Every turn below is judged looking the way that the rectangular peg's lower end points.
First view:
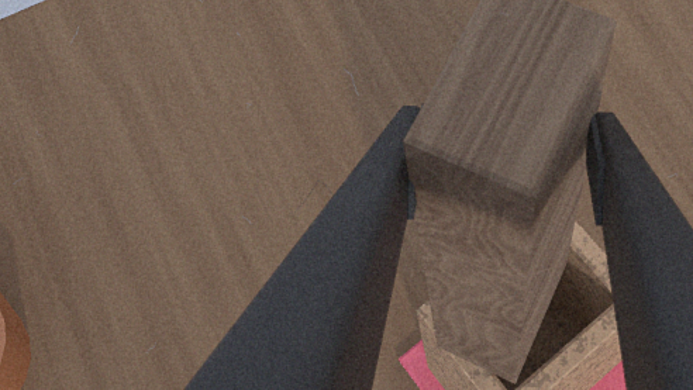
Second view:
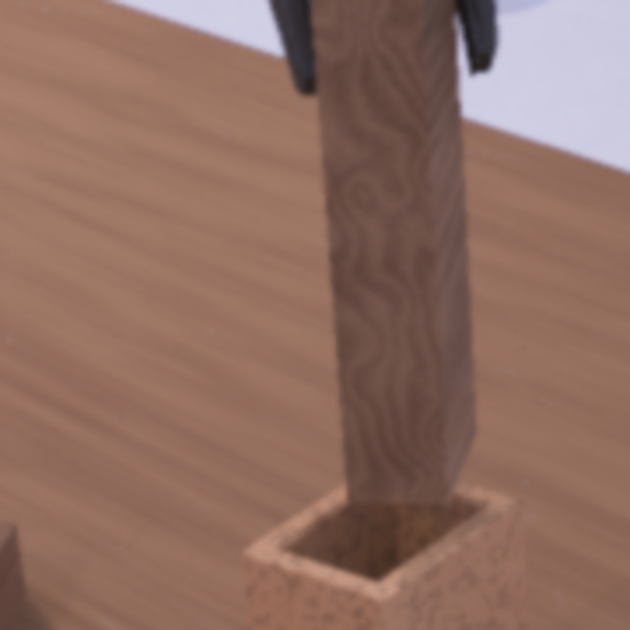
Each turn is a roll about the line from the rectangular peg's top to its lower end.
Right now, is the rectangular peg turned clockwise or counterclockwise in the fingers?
clockwise
